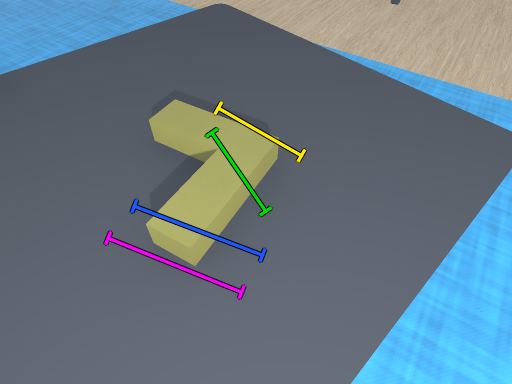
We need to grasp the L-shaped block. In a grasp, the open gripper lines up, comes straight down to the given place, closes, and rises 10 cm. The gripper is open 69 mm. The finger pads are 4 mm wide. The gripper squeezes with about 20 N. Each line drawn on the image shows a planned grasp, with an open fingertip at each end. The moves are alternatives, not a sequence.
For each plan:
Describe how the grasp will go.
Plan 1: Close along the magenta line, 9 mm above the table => The fingers miss it, and close on air.
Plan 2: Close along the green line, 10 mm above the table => A finger hits the L-shaped block on the way in.
